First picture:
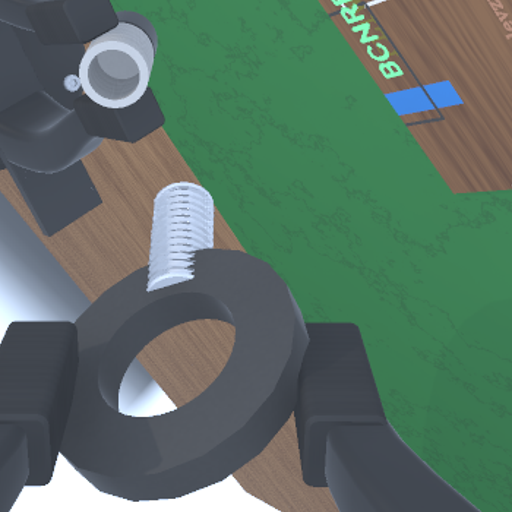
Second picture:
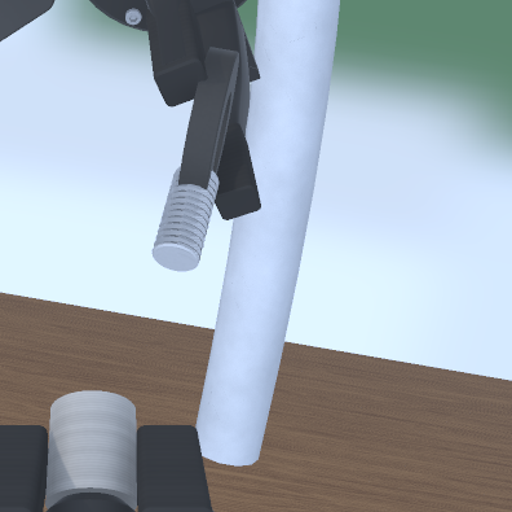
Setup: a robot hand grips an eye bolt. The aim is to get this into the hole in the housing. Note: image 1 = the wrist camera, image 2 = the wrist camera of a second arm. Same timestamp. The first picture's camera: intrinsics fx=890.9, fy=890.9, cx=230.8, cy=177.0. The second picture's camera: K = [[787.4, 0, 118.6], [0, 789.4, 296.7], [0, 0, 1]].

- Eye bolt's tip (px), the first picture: (184, 203)
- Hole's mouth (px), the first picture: (113, 75)
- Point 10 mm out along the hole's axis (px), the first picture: (108, 90)
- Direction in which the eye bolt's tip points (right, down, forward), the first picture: [0.00, -0.63, 0.78]
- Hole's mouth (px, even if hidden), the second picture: (93, 411)
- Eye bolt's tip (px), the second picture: (175, 259)
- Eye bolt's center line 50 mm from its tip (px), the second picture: (223, 79)
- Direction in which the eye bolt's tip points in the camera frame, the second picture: [-0.25, 0.85, -0.46]
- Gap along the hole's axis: 39.1 mm
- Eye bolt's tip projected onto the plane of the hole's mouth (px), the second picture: (184, 438)
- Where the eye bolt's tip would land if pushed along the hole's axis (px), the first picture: (191, 124)

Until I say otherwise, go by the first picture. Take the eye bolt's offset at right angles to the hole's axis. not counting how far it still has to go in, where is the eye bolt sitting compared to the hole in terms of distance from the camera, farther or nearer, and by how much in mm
farther, 6.4 mm

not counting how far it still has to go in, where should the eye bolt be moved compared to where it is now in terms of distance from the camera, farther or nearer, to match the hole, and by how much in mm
nearer, 6.4 mm

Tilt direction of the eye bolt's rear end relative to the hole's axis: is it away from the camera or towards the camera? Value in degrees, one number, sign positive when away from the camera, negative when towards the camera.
15.8

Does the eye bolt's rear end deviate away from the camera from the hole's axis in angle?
Yes

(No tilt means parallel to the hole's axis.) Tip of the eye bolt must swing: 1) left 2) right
2

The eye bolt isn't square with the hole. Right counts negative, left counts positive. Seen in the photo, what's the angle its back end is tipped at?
-3.4°
